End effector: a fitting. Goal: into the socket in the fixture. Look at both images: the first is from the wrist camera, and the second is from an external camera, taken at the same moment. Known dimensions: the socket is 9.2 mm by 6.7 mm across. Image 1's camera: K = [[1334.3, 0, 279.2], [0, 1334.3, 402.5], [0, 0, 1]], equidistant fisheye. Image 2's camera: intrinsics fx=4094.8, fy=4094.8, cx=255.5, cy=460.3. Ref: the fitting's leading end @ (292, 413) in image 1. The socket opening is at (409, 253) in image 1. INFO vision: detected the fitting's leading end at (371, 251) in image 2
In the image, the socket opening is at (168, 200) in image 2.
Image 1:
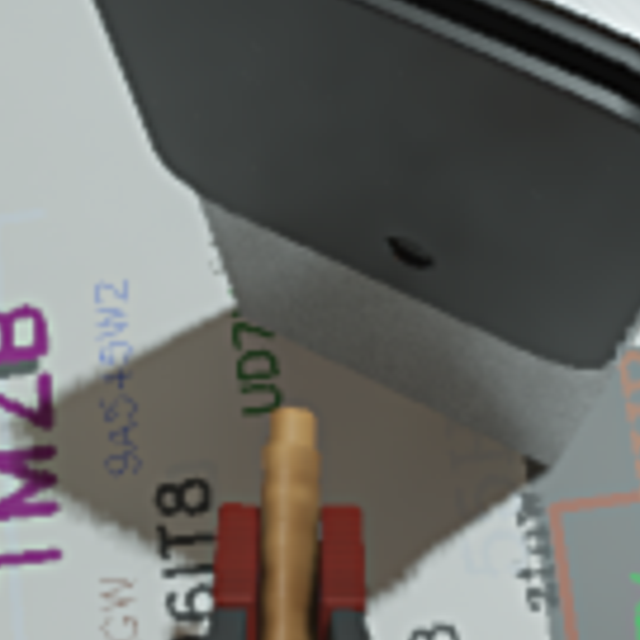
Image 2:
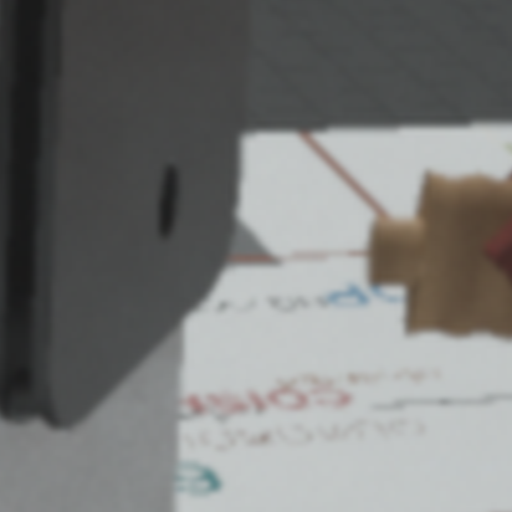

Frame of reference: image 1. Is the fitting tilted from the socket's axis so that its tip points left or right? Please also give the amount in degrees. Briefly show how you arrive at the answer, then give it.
Tip at (292, 413)
20 mm back along its center line: (289, 575)
If it were straight, that would be at (216, 556)
The difference has a component of 73.4 px right
At about 8.21 px/mm, that's 73.4 / 8.21 = 8.9 mm
Its rear end leans asin(8.9 / 20) = 26° that way, so its tip points left
Answer: 26 degrees left

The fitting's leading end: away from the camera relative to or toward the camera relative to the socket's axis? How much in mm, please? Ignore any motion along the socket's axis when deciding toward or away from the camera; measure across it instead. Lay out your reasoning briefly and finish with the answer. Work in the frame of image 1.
Image 1: tip at (292, 413), socket at (409, 253)
Image 2: tip at (371, 251), socket at (168, 200)
Let g be the gap along the axis, d the offset away from image 1's camera, and s the offset to the right in image 1
s ≈ -3.7 mm
In image 1 it looks 24.3 mm out along the axis: 0.95 g + 0.31 d = 24.3
In image 2 it looks 2.3 mm across the axis (down is positive): 0.99 d - 0.17 s = 2.3
Solving: g = 25.0 mm, d = 1.7 mm
Answer: 1.7 mm away

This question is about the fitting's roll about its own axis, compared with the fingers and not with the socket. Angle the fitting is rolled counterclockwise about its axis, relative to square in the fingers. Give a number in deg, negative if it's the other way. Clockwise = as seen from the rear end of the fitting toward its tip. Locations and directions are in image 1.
7
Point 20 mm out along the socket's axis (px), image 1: (338, 390)
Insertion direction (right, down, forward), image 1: [0.46, -0.87, 0.17]
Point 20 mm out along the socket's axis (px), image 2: (338, 225)
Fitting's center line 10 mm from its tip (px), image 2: (459, 255)
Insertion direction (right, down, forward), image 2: [-0.95, -0.16, 0.26]
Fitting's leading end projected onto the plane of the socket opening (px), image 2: (157, 219)
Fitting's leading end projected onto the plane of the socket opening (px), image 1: (382, 243)
